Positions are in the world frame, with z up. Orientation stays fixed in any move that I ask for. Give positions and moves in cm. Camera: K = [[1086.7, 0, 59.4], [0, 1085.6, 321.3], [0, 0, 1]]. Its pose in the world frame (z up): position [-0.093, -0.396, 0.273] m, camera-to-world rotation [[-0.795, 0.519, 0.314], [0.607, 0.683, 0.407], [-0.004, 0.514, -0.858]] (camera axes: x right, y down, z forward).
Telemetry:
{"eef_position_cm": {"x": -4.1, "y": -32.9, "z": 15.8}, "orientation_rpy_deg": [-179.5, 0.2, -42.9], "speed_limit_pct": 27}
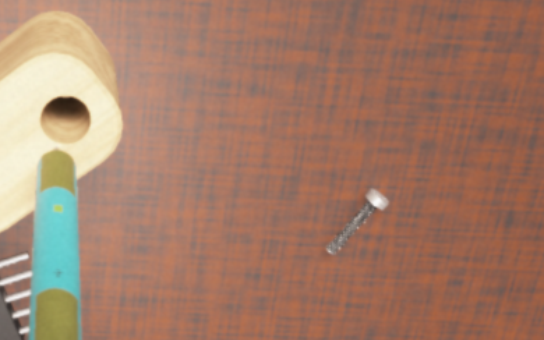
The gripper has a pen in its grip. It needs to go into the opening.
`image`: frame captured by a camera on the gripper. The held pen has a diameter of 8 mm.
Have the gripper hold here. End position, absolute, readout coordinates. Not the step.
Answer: {"x": -4.1, "y": -32.9, "z": 15.8}
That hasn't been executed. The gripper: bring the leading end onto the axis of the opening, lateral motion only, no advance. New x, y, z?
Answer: {"x": -4.6, "y": -33.2, "z": 15.8}
